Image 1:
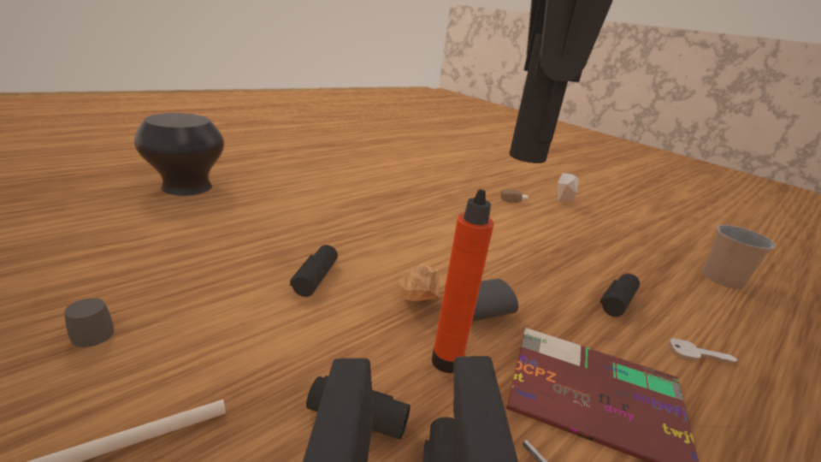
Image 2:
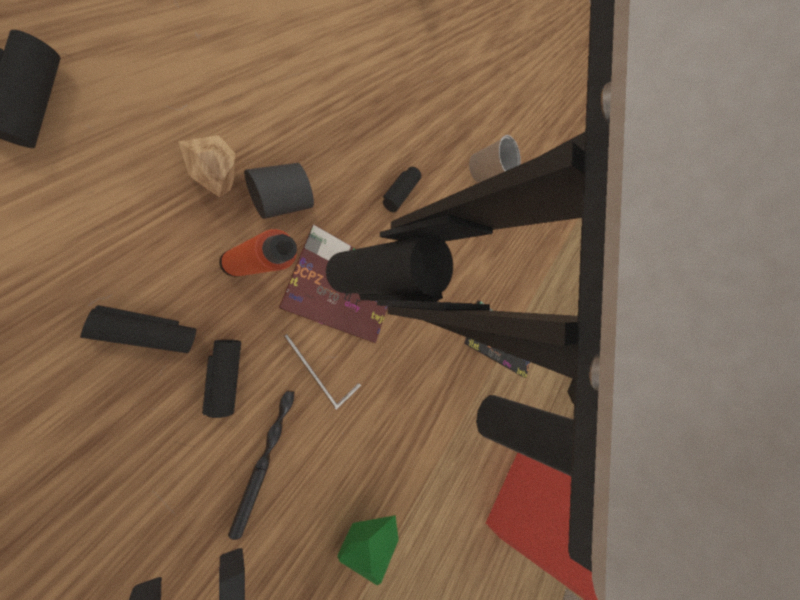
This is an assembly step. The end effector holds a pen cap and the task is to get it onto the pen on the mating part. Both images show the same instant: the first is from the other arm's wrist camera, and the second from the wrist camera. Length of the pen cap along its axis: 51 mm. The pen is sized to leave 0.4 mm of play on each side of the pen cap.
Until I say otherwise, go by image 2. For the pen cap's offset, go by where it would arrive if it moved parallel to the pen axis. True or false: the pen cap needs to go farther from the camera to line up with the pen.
False

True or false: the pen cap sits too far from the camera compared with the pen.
True

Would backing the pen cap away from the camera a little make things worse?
Yes

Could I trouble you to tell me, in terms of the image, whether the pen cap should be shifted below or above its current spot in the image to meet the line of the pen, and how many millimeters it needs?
Above, 15.2 mm
